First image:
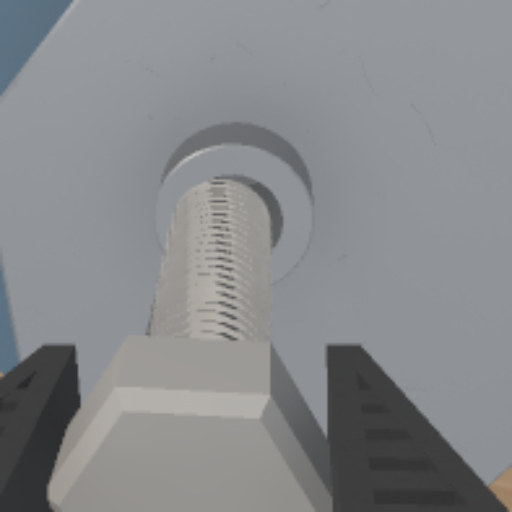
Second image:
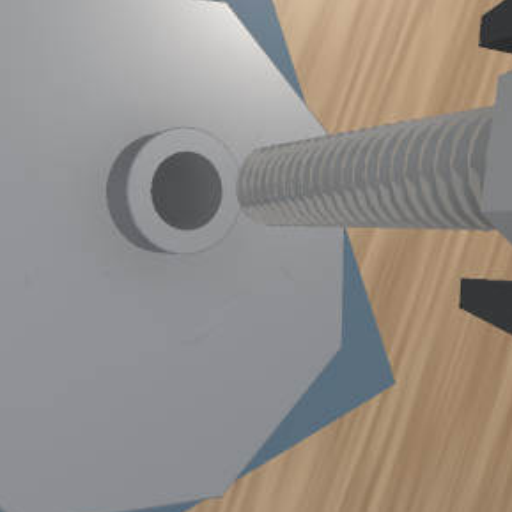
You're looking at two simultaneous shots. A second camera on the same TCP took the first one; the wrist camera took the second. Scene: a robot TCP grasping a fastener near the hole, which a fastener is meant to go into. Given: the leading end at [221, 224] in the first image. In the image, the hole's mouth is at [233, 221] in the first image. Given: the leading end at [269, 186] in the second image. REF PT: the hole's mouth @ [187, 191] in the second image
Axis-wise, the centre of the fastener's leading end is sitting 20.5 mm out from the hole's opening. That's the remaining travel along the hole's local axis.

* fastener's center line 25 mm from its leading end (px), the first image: [213, 293]
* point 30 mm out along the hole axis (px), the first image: [225, 294]
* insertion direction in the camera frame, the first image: [0.09, -0.34, 0.93]
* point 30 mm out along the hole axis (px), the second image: [261, 183]
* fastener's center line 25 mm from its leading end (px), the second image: [354, 179]
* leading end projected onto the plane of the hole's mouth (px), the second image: [218, 190]
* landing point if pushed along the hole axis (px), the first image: [227, 180]

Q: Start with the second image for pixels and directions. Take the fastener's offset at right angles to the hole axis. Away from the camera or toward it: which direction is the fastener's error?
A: Away from the camera.

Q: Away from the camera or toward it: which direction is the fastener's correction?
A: Toward the camera.
